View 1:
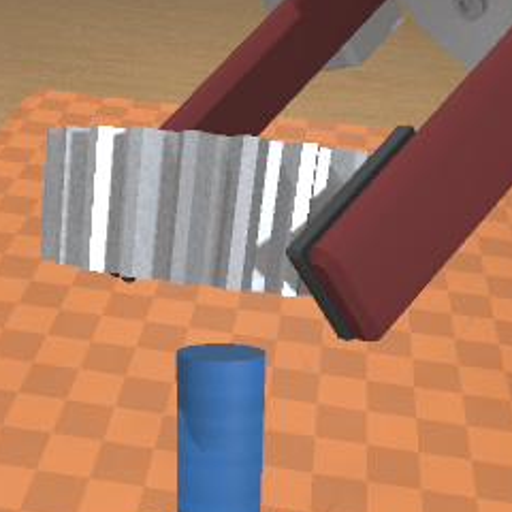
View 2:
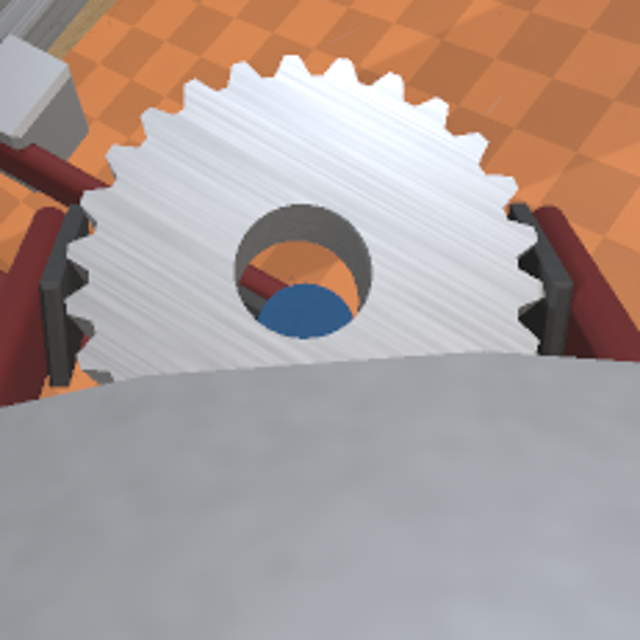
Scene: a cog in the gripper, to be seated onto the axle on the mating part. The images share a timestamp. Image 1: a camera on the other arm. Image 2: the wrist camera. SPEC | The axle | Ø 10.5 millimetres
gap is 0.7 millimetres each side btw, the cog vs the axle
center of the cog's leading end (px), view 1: (226, 275)
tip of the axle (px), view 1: (221, 351)
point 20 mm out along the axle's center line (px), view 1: (224, 170)
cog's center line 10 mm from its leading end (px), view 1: (237, 180)
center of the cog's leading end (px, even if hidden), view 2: (297, 299)
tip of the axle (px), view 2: (306, 330)
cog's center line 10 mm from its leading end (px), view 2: (301, 276)
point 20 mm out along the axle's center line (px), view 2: (322, 265)
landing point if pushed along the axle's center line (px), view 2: (292, 326)
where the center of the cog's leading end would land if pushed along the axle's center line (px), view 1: (225, 354)

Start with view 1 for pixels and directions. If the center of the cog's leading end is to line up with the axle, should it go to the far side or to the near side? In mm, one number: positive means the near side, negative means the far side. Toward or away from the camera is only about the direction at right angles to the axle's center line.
-1.5

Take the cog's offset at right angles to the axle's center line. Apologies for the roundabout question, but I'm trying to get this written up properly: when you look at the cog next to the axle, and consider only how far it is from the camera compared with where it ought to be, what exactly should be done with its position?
Move it farther from the camera

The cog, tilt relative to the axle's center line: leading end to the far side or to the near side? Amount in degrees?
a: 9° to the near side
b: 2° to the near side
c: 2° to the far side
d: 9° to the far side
b

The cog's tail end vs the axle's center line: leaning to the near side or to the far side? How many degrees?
2° to the far side

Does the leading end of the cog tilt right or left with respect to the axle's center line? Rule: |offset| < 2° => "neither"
left

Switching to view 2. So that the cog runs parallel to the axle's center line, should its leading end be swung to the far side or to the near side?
near side

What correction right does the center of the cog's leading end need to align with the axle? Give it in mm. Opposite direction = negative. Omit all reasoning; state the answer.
1.6
